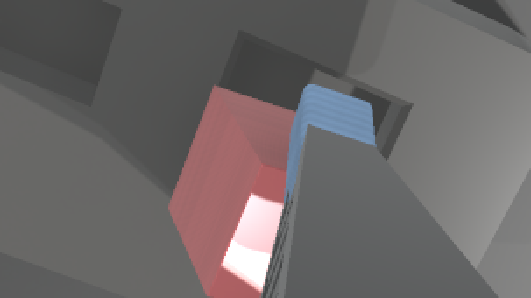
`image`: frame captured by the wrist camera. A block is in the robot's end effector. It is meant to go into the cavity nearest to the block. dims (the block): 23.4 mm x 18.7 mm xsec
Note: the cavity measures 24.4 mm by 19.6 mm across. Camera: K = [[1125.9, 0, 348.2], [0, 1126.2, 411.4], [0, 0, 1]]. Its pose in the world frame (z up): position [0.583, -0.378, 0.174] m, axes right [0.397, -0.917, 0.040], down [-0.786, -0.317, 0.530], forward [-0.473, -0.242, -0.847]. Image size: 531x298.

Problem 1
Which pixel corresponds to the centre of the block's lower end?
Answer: [266, 169]

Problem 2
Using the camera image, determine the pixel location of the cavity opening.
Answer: [298, 137]

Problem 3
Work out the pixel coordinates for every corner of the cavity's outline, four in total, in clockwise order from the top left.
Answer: [244, 40], [402, 108], [348, 226], [196, 166]

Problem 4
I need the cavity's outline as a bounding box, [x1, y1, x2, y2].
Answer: [196, 40, 402, 226]

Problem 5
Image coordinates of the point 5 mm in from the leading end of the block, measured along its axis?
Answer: [275, 185]

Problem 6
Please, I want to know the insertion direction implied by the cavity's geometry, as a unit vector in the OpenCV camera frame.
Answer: [-0.04, -0.53, 0.85]

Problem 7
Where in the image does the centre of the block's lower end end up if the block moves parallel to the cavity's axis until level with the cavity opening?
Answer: [266, 157]

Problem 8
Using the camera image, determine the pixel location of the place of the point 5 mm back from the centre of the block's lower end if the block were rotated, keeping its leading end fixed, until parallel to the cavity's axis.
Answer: [265, 182]

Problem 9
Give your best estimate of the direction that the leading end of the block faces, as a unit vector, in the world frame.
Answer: [-0.02, 0.30, -0.96]

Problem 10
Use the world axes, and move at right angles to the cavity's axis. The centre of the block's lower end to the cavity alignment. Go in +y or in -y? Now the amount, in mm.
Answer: 3.2 mm -y

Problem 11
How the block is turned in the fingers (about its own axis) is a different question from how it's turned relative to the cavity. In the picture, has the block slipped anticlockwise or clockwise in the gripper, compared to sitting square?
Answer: clockwise

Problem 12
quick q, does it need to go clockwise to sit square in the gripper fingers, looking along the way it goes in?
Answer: no

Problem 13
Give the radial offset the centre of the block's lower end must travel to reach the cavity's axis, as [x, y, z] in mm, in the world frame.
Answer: [4.5, -3.2, 0.0]

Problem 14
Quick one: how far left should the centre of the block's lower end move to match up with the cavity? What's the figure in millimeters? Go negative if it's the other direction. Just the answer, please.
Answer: -4.6

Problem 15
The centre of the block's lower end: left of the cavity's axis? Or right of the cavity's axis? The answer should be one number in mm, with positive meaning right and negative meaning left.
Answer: -4.6

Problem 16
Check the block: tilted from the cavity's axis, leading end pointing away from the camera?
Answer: No

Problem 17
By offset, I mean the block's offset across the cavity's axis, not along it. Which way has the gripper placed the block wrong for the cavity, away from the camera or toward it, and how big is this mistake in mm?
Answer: Away from the camera, 3.1 mm.

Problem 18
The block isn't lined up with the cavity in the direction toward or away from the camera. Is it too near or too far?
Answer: Too far

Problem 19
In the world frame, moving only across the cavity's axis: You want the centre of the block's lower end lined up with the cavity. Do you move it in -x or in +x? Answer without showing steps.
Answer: +x

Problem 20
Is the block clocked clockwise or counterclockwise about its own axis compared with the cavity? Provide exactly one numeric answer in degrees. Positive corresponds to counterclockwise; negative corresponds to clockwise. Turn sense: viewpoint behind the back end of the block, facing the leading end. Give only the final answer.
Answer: 0

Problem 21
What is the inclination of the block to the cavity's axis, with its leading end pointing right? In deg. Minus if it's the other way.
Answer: -17

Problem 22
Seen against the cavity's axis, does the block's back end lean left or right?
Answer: Right
